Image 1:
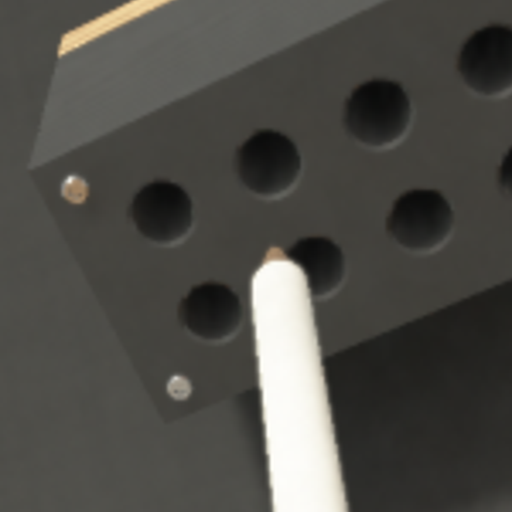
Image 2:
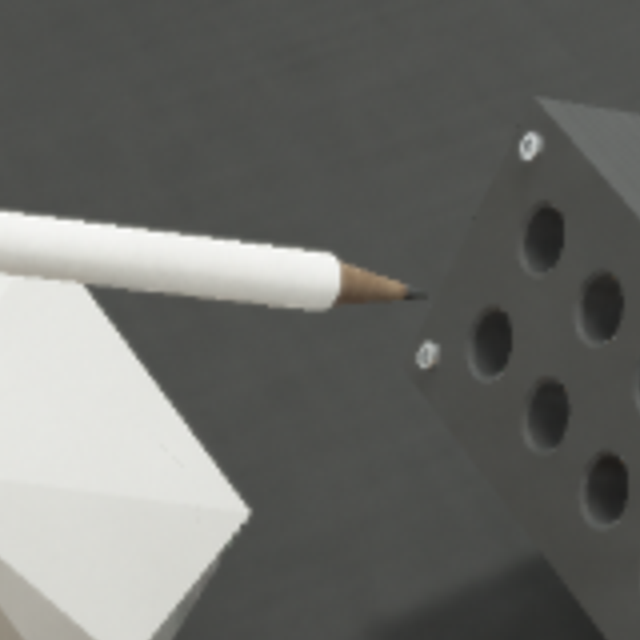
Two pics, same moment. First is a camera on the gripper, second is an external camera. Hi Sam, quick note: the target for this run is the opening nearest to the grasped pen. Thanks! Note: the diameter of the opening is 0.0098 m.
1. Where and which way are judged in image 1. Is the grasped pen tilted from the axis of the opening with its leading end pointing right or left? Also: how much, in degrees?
2° left
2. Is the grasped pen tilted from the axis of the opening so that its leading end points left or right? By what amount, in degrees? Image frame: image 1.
2° left
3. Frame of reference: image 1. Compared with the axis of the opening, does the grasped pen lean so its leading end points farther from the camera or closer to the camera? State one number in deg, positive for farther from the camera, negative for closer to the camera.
3
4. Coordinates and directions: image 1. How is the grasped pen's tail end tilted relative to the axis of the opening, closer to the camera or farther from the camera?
closer
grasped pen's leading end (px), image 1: [273, 244]
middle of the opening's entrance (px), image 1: [268, 165]
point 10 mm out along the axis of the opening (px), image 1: [269, 188]
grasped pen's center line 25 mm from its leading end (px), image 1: [282, 310]
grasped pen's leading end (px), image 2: [426, 295]
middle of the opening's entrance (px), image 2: [598, 308]
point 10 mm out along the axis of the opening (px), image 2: [540, 301]
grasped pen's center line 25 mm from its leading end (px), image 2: [271, 276]
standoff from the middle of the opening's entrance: 28.2 mm
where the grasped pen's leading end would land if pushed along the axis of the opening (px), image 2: [594, 315]
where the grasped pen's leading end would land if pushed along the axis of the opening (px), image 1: [271, 172]
